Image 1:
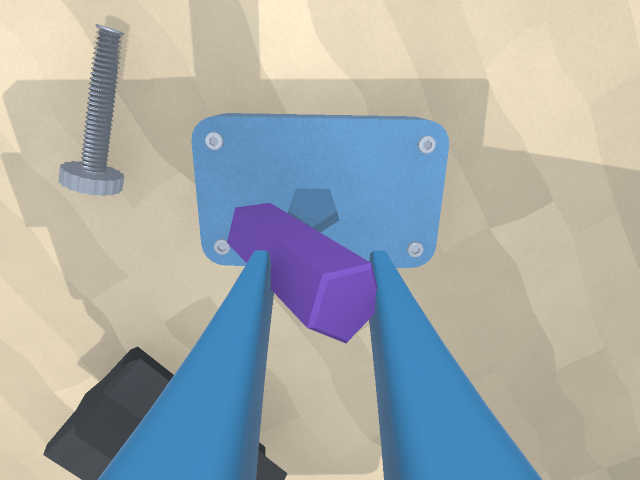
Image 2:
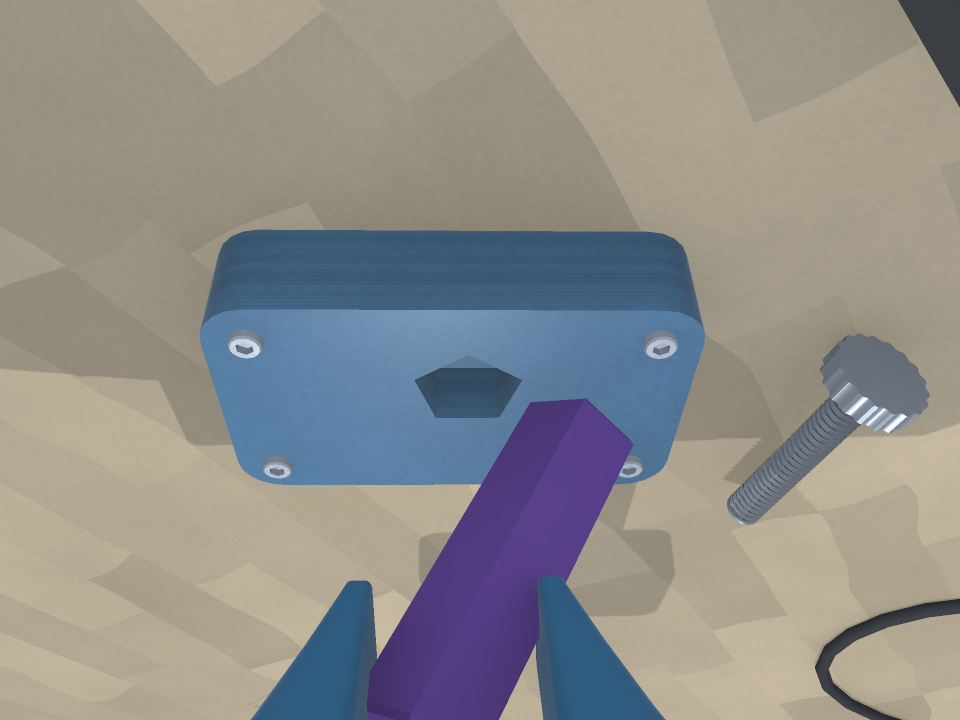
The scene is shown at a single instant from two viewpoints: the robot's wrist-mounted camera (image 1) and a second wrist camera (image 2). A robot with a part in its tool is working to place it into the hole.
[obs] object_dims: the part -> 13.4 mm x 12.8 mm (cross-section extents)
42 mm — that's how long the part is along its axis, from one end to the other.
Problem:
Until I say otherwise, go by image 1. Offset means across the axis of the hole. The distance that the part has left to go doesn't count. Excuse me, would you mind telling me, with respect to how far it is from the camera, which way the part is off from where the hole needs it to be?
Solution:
Too far from the camera
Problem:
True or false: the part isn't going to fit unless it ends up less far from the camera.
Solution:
True
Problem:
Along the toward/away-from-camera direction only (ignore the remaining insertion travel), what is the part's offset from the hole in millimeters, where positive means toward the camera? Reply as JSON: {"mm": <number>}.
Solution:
{"mm": -5.3}
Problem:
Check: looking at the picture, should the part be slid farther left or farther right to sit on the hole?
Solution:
Farther right
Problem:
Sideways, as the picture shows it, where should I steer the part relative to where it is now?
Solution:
Further right
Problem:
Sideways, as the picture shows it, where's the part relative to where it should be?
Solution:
Too far left
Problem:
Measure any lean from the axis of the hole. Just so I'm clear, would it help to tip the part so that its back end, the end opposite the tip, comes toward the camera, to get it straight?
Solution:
No
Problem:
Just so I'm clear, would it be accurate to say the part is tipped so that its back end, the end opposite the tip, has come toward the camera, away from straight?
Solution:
Yes
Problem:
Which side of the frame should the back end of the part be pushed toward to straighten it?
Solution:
Left
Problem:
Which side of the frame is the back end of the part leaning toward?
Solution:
Right
